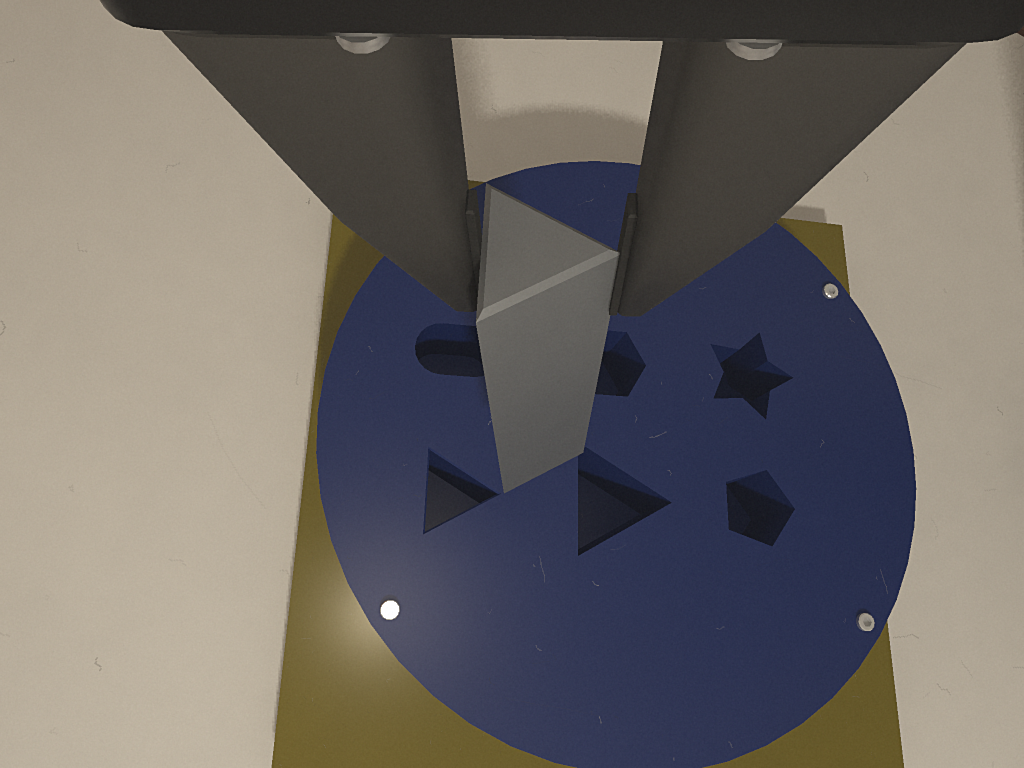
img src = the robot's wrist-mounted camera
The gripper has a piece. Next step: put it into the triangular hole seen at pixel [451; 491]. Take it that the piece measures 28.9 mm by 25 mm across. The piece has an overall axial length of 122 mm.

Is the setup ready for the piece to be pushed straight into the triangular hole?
Not yet. Tilt the piece's upper end 11° to the right and 5° toward the bottom of the picture, pivoting on its leading end. Move the piece 23.1 mm to the left and 8.5 mm toward the bottom of the picture. Then push it straight in.
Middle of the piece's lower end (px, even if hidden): (531, 452)
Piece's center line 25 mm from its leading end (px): (531, 427)
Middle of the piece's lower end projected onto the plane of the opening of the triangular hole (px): (514, 469)
